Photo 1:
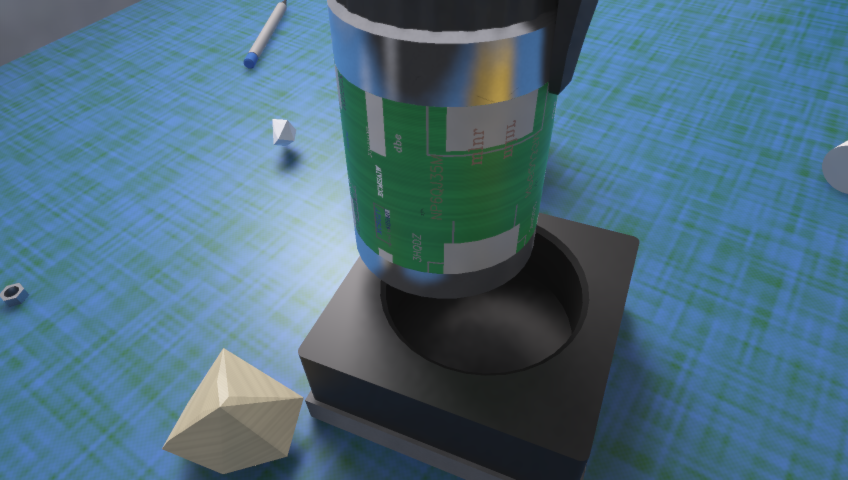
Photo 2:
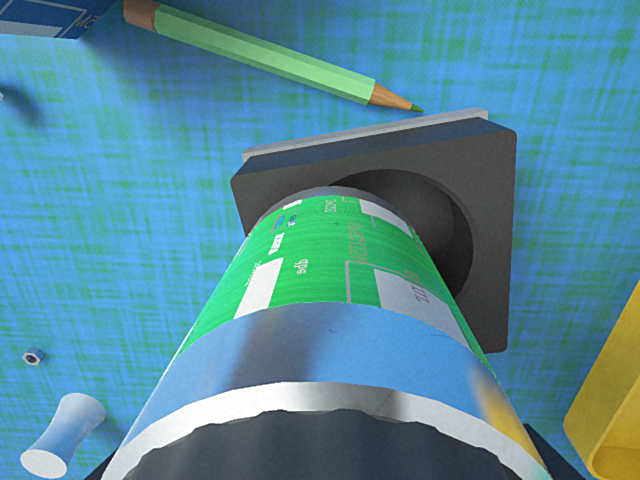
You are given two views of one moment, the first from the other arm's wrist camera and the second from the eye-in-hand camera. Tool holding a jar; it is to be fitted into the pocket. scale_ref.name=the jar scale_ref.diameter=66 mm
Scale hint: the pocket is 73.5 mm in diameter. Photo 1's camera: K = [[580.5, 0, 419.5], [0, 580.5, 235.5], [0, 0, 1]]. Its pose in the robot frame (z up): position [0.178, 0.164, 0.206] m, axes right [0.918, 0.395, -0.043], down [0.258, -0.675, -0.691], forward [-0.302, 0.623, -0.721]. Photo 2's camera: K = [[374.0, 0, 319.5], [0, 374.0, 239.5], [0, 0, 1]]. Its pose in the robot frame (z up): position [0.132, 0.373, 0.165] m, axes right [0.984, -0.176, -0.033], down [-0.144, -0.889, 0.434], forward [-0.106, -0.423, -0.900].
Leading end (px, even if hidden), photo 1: (444, 235)
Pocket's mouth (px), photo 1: (483, 283)
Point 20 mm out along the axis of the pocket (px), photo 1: (485, 247)
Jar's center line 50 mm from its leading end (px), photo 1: (446, 119)
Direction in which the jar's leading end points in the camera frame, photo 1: [0.01, 0.73, 0.68]
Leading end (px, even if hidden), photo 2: (332, 273)
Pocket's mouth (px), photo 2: (380, 264)
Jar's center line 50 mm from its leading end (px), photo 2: (330, 368)
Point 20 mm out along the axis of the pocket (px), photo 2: (386, 292)
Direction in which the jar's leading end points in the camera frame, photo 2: [0.04, -0.37, 0.93]
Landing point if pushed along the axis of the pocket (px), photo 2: (332, 256)
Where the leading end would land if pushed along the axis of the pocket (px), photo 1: (444, 258)
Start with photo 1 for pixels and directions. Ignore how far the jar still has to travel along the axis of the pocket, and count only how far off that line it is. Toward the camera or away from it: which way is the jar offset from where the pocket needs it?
Away
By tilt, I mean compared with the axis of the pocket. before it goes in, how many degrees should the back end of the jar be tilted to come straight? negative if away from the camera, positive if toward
+3.6°
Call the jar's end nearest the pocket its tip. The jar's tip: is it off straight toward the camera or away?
Toward, by 3.6°.
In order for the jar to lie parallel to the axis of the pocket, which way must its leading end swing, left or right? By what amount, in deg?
Right, 1.5°
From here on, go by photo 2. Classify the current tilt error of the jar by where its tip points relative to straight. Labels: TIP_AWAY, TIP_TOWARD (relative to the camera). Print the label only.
TIP_AWAY
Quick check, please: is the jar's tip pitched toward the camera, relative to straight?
No
